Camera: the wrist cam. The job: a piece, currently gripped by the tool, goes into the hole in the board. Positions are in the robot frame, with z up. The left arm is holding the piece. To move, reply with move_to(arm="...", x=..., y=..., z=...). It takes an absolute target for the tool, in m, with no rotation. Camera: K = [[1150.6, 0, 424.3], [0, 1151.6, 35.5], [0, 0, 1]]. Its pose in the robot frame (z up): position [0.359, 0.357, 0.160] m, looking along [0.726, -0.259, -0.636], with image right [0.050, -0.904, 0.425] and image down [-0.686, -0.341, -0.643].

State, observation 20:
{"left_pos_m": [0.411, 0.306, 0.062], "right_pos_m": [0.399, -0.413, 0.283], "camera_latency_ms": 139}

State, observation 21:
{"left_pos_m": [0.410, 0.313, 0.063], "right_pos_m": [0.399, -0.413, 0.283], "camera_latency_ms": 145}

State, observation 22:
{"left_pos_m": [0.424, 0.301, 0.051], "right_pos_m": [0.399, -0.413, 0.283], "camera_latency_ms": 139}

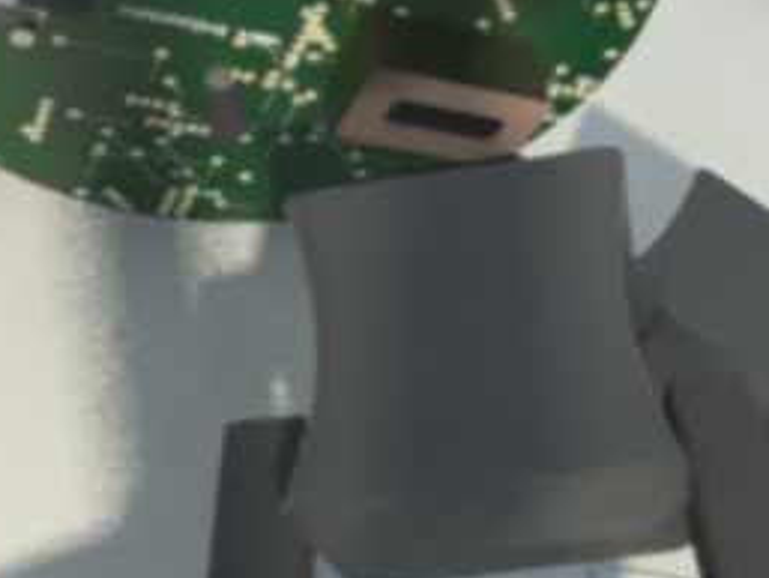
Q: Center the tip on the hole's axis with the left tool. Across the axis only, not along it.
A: move_to(arm="left", x=0.424, y=0.300, z=0.047)

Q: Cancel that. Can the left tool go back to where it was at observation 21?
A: move_to(arm="left", x=0.410, y=0.313, z=0.063)
